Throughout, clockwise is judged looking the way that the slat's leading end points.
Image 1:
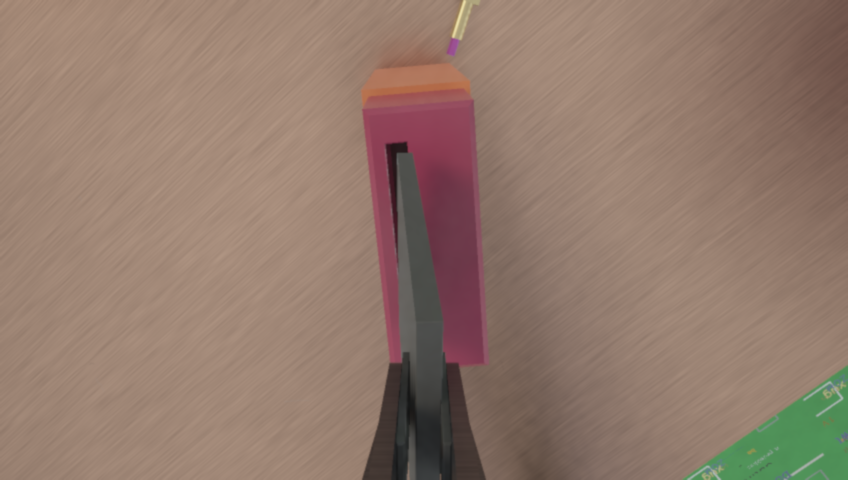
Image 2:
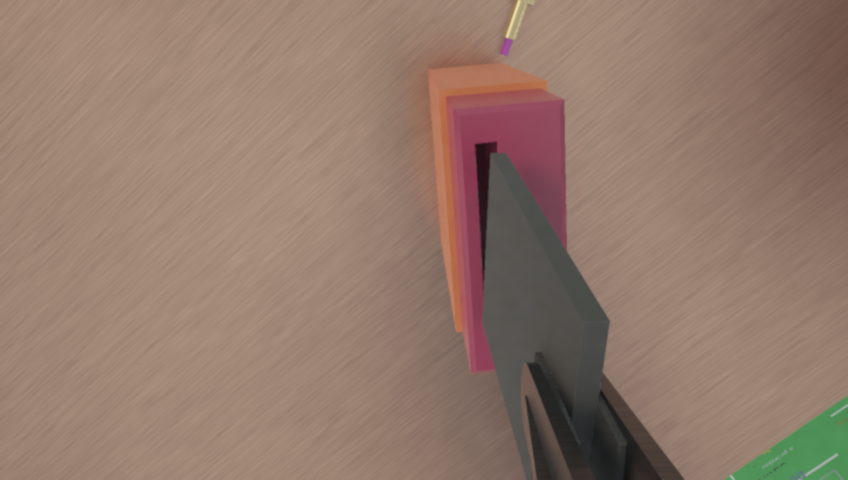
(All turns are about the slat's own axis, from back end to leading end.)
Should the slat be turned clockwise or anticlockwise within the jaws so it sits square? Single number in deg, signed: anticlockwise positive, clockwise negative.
0
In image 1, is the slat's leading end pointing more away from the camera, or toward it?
away
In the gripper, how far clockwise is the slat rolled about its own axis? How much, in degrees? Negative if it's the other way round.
0
